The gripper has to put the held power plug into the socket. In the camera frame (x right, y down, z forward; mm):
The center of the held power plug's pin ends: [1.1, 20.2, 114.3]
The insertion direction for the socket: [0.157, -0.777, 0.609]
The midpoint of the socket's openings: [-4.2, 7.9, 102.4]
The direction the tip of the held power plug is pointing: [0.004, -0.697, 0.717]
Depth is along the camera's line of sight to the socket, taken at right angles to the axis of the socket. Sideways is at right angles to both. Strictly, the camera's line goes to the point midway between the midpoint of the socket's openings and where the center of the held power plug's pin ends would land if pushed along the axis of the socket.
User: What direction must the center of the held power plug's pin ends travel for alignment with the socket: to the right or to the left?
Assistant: Left
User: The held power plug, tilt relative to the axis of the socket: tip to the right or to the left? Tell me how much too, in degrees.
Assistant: 8 deg left
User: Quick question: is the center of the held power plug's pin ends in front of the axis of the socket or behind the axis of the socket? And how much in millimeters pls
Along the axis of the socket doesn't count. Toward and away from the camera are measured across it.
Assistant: 16.3 mm behind
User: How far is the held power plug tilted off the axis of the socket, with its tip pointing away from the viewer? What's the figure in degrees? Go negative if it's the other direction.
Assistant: 9
